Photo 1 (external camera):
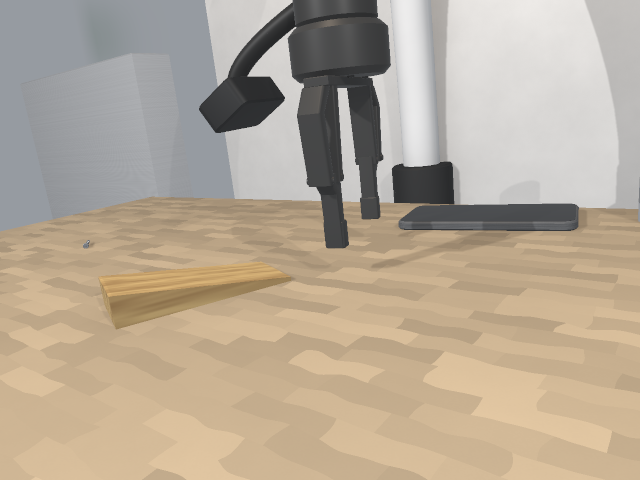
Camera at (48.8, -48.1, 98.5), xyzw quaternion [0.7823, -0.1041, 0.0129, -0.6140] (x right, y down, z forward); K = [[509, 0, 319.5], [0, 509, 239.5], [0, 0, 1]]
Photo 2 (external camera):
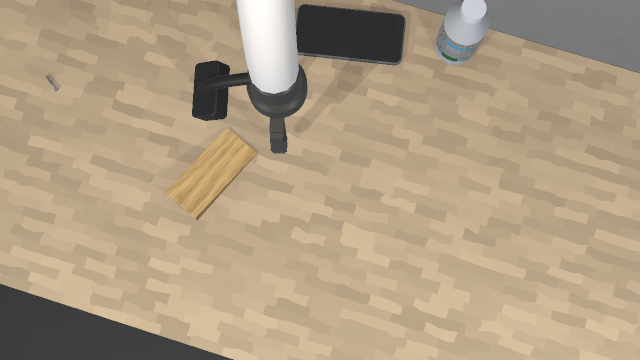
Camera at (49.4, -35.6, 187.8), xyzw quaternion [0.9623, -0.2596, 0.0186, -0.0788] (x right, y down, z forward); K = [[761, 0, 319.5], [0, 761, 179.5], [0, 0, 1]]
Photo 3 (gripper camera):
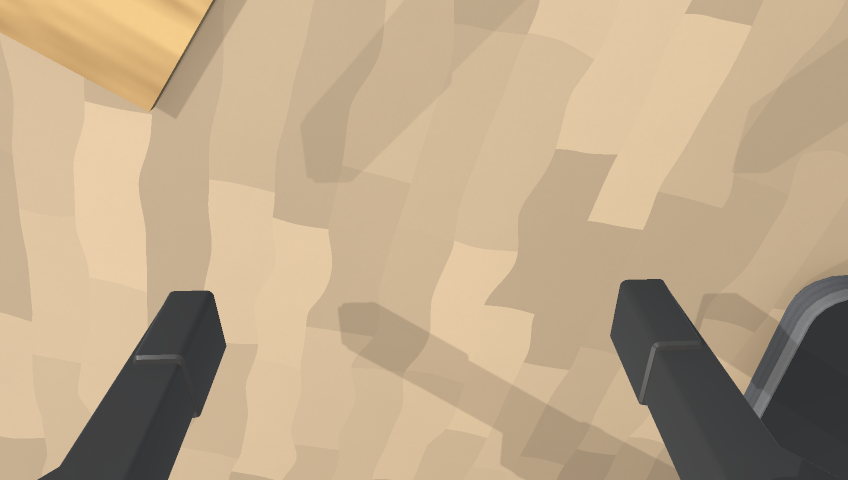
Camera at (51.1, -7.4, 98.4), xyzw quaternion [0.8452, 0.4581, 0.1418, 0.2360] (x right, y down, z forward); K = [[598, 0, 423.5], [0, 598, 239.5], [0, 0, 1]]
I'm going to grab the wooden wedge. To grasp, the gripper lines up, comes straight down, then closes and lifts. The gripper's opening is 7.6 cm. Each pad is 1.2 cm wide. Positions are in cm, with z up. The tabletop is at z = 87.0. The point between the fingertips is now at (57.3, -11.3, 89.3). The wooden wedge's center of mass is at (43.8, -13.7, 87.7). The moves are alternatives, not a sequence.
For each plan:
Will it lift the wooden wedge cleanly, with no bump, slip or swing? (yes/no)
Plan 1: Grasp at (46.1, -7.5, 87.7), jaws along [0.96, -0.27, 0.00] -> no
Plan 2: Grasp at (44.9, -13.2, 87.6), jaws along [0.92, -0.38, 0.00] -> no
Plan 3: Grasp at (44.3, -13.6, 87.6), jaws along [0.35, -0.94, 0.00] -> yes
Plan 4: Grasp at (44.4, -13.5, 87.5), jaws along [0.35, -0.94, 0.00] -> yes
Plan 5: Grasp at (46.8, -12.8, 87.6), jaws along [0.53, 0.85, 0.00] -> no
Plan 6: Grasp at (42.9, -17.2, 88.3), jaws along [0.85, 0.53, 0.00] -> no
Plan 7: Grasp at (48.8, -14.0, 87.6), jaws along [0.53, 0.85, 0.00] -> no
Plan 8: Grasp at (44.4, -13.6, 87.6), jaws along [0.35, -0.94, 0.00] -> yes
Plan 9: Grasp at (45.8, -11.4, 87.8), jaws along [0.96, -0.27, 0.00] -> no
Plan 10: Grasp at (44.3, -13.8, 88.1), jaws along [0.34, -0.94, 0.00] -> yes
